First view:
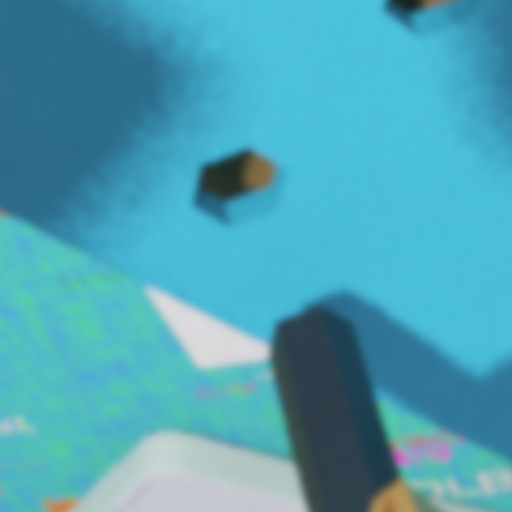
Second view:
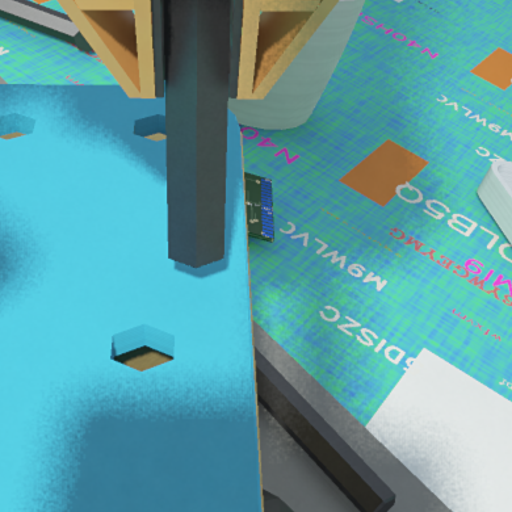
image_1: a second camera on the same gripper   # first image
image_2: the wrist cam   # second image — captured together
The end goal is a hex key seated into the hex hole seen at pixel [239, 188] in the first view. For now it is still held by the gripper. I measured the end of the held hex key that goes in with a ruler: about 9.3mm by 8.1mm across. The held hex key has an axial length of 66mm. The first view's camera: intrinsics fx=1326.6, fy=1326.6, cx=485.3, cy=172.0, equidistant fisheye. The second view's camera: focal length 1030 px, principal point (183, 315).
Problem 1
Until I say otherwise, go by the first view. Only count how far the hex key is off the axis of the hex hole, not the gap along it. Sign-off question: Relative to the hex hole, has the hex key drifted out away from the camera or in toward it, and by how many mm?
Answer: Out away from the camera, 16 mm

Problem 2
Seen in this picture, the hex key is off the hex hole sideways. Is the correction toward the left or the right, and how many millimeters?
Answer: Toward the left, 3 mm

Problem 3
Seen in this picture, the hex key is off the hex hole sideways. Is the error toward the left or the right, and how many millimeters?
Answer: Toward the right, 3 mm

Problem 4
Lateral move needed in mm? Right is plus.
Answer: -3 mm
